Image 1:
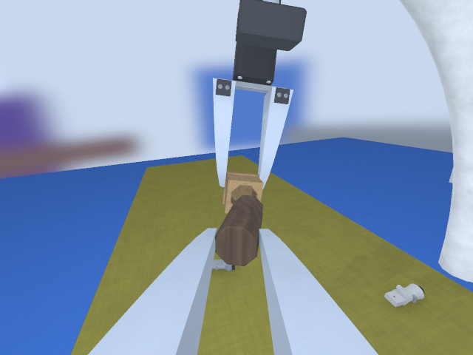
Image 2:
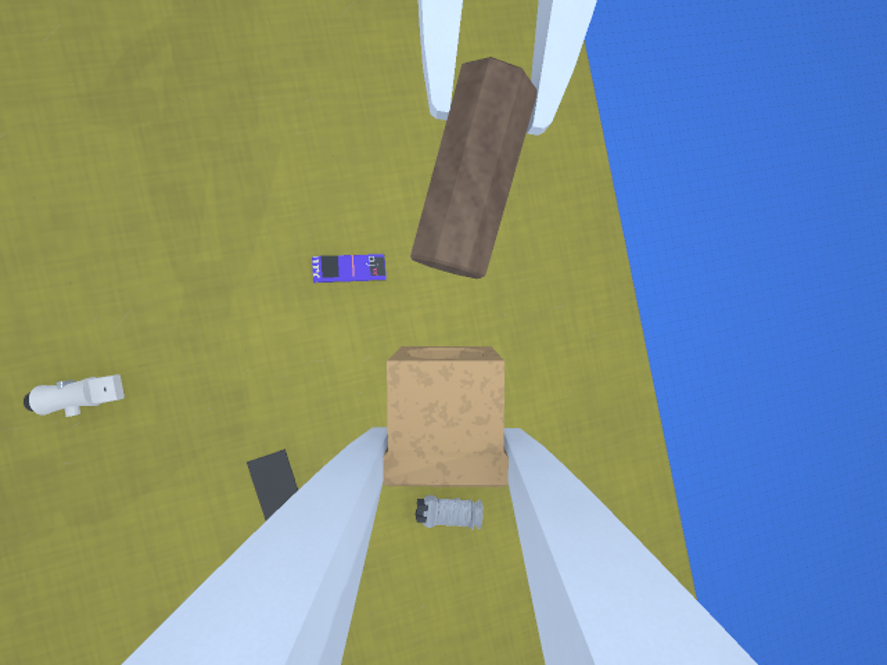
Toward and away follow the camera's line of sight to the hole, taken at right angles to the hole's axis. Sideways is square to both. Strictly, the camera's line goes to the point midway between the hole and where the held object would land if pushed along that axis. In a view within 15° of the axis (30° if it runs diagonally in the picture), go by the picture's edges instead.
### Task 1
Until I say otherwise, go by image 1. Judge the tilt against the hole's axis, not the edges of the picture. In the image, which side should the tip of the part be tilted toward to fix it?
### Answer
Left
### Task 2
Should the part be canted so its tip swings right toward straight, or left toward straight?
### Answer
Left
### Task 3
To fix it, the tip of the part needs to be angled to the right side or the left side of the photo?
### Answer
It needs to be angled to the left side.
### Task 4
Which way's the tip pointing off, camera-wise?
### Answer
Away from the camera.
